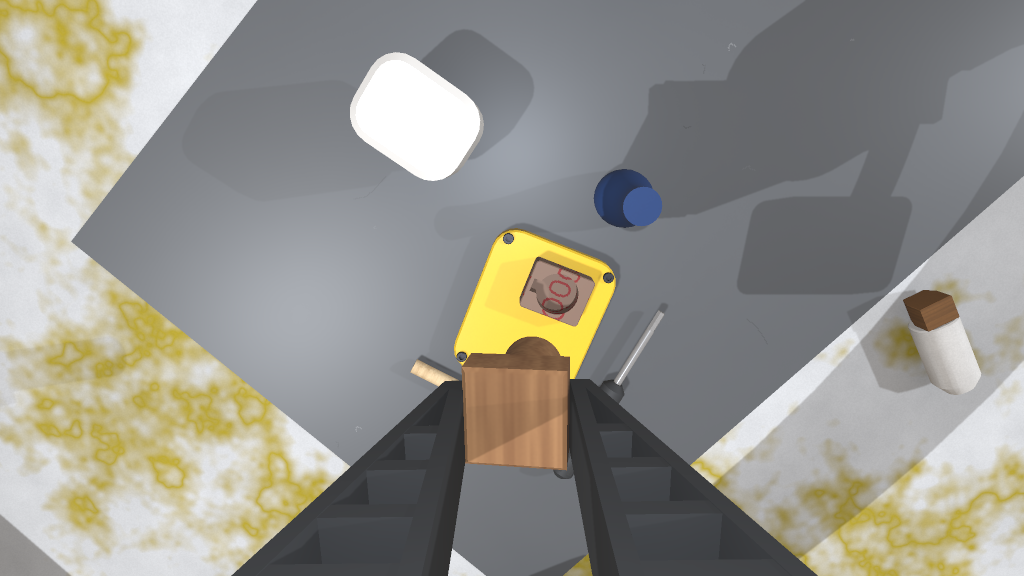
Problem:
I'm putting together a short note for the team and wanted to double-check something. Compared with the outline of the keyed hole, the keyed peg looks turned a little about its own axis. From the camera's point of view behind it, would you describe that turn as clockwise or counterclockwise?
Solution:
Counterclockwise
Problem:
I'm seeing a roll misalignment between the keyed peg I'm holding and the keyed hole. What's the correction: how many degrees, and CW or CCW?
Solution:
22.4° CW
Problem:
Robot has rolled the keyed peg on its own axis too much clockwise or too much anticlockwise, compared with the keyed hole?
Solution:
anticlockwise
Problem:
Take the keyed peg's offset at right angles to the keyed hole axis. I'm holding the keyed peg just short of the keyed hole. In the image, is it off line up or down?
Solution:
up
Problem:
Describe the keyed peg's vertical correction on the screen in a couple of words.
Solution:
Move it down
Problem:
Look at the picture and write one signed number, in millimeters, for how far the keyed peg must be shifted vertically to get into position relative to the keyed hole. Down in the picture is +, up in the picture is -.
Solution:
+1.2 mm
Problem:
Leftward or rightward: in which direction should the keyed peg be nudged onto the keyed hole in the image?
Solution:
Rightward
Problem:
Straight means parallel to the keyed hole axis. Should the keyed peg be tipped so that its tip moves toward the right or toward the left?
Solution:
Its tip should move toward the left.
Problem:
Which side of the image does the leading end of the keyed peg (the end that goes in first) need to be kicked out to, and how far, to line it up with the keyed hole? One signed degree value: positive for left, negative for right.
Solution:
8.5°
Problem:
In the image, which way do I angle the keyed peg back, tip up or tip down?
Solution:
Tip up
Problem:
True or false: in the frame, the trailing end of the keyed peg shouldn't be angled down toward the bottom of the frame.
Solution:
False
